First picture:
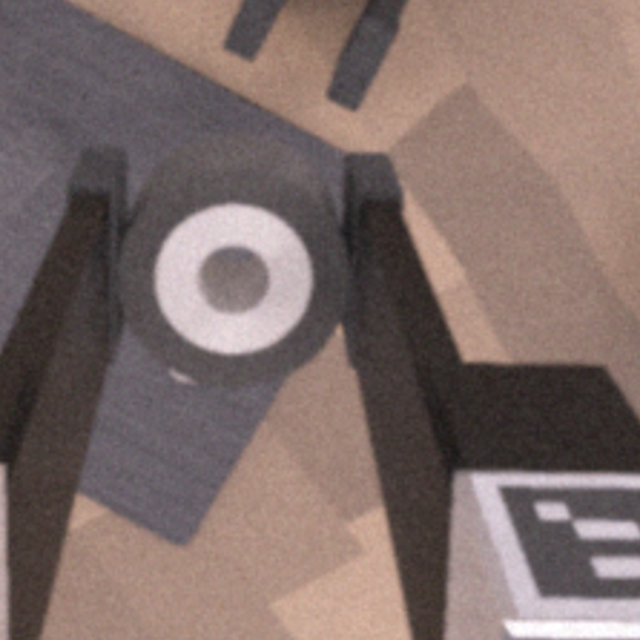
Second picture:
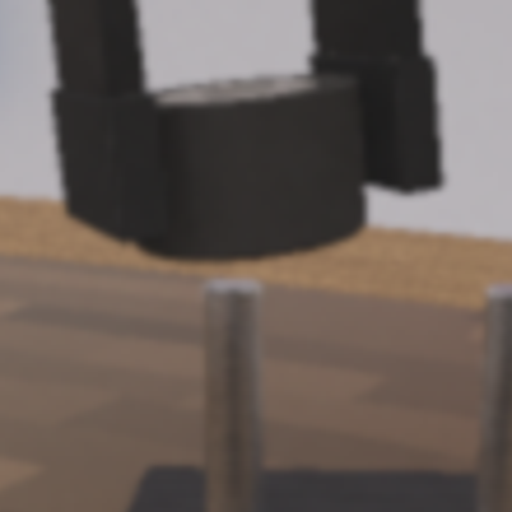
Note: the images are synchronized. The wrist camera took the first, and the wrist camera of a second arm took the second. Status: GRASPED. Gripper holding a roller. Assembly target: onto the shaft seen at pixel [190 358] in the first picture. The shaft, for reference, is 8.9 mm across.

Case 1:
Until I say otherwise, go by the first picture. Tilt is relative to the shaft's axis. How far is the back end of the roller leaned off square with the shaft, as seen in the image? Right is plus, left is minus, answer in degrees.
6°
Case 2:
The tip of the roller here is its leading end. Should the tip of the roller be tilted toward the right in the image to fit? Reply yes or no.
yes
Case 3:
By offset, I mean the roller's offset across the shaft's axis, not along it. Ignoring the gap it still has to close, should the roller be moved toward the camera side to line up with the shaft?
No
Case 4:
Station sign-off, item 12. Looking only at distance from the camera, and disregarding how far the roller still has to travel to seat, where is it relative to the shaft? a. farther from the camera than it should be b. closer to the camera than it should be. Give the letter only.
b
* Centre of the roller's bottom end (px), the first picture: (234, 231)
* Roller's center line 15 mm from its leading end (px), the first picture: (233, 269)
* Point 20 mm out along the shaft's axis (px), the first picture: (170, 418)
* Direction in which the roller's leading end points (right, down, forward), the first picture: [-0.01, -0.19, 0.98]
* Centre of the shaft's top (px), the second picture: (233, 283)
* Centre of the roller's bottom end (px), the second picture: (251, 235)
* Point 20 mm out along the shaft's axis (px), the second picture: (232, 150)
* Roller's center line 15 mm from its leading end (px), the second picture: (239, 120)
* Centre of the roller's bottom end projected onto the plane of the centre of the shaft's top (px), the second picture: (251, 324)
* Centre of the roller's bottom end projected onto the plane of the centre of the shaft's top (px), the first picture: (243, 206)
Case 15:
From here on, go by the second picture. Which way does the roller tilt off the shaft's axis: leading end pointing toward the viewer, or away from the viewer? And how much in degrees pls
Away, 2 deg
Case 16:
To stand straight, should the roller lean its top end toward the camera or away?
away
